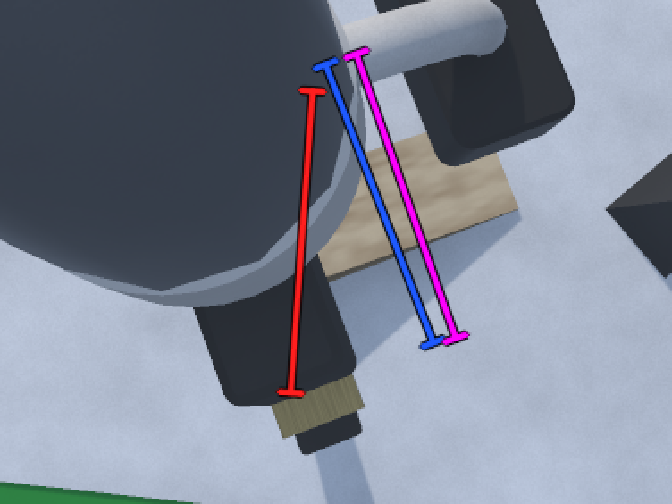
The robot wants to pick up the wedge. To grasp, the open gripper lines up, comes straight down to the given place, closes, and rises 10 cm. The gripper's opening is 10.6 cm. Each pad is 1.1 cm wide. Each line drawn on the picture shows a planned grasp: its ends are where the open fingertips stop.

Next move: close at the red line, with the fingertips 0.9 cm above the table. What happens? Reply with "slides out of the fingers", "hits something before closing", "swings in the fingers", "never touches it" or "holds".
slides out of the fingers
